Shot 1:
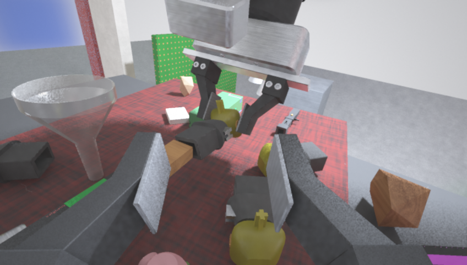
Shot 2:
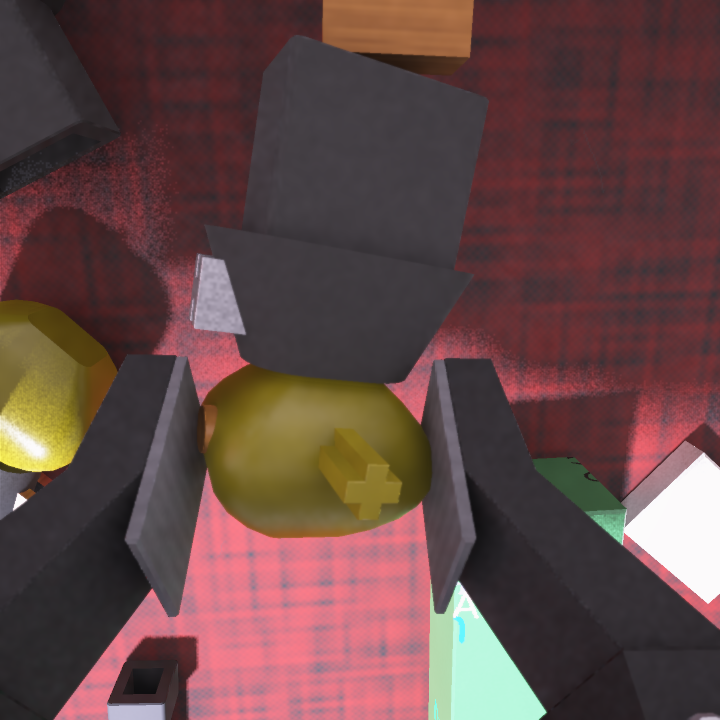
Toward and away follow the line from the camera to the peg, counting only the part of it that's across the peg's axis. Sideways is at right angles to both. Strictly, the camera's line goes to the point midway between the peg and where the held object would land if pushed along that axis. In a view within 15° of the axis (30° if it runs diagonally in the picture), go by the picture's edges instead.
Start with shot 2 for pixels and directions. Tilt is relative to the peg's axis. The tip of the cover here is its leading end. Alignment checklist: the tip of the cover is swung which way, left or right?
right

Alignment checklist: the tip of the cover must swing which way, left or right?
left

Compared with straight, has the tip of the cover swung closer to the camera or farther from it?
farther

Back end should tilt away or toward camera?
away

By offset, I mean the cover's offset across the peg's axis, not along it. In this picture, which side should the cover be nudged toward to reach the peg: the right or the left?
It should be nudged toward the right.

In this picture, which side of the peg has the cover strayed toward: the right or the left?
It has strayed toward the left.
